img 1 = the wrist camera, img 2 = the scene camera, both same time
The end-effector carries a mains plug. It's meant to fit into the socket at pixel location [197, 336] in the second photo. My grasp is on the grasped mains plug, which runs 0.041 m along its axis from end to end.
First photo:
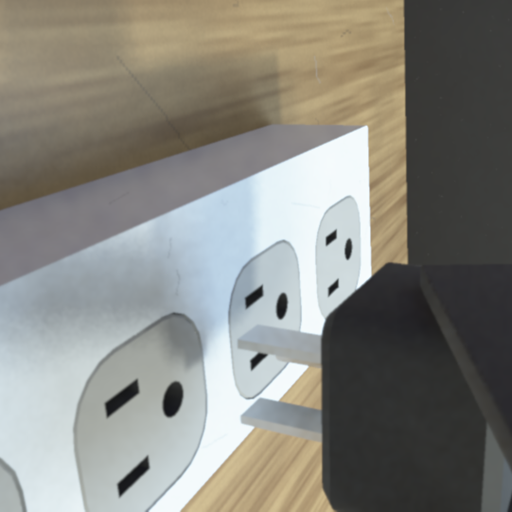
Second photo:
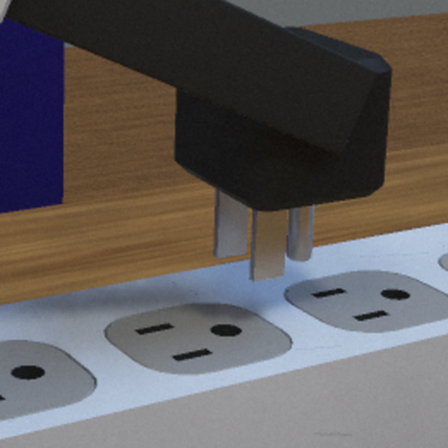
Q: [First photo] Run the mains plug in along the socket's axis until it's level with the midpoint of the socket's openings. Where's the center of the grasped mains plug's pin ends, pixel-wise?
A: (210, 351)

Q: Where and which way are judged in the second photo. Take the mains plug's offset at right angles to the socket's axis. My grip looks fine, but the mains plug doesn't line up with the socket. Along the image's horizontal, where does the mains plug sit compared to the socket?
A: To the right of it.

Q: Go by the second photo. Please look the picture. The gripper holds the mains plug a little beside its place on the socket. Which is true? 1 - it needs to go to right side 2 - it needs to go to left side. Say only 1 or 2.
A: 2

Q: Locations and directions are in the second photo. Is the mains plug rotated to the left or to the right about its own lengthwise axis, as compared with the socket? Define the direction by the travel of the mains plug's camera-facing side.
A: left

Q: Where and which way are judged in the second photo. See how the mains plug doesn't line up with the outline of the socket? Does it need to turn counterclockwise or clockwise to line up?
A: counterclockwise

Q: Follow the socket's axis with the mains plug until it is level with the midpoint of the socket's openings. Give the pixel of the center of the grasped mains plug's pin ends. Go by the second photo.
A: (269, 314)

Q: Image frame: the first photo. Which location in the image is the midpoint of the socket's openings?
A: (150, 418)

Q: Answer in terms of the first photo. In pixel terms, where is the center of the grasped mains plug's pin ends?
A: (262, 360)

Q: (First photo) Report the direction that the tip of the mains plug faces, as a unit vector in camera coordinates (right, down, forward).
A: [-0.92, -0.10, 0.39]

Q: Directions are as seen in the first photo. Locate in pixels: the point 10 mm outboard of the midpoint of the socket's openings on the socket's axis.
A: (208, 431)

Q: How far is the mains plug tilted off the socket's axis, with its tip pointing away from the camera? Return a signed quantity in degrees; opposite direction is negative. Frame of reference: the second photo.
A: +1

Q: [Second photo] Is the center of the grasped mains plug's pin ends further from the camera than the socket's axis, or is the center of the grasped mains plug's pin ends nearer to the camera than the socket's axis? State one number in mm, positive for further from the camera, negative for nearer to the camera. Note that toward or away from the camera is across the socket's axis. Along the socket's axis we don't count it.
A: +12.0

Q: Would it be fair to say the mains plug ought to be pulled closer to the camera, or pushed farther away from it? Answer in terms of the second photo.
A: pulled

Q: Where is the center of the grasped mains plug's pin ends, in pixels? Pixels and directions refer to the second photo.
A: (271, 262)

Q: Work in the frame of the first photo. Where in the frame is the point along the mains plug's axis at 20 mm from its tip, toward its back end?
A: (379, 382)

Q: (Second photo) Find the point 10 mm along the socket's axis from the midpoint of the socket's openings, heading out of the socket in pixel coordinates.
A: (199, 282)
